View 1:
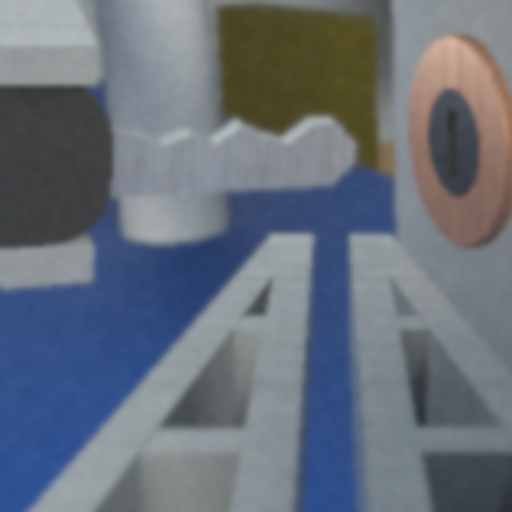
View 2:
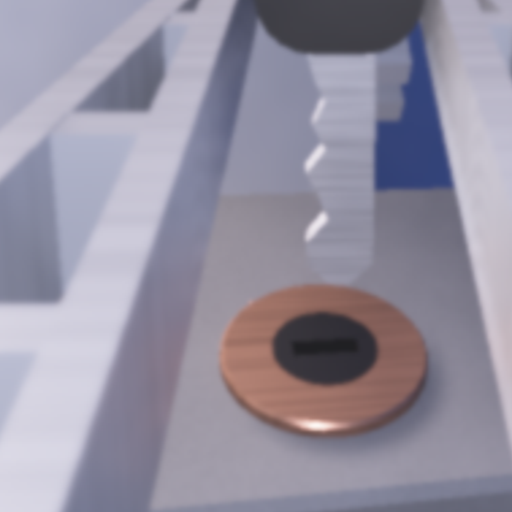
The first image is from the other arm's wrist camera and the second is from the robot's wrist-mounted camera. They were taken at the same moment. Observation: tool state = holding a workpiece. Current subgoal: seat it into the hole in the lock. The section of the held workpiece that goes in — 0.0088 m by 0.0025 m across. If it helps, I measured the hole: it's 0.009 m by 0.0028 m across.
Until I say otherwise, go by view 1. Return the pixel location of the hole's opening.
(453, 142)

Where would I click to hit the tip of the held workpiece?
(351, 150)

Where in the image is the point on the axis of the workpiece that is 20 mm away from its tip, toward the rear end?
(205, 155)

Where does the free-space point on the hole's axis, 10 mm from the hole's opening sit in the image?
(385, 150)

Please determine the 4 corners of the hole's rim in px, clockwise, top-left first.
(448, 108), (458, 111), (458, 177), (448, 173)

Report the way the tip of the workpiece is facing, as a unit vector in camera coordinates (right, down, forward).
[0.89, -0.07, 0.44]

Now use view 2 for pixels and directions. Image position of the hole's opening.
(325, 347)

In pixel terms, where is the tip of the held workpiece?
(338, 278)

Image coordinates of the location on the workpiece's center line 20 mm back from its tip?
(339, 139)

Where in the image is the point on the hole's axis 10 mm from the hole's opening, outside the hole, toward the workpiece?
(330, 284)

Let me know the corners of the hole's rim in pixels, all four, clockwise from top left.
(291, 342), (355, 338), (359, 351), (294, 356)

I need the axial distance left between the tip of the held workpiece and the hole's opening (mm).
13.5

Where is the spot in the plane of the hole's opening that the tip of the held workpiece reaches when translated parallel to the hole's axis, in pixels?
(330, 364)

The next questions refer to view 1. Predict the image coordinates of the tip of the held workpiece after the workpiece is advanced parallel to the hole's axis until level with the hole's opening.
(441, 140)

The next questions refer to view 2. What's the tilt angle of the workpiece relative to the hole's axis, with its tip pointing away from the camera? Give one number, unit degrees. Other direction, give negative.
-1

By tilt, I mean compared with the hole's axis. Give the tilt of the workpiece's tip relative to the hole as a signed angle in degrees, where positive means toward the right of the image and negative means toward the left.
+5°

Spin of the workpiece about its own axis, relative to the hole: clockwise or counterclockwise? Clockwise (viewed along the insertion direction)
Clockwise

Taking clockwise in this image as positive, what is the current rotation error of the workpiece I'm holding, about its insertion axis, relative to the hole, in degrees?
+10°

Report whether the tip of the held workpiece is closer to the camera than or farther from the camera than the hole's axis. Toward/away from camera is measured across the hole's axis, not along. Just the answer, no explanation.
Closer

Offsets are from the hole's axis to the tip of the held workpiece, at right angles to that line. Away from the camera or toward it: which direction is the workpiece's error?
Toward the camera.

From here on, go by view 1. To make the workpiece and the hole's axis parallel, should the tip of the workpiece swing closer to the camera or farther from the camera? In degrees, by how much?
3° closer

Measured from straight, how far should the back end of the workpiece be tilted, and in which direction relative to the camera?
3°, away from the camera

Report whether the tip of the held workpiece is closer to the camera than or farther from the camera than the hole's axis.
Farther
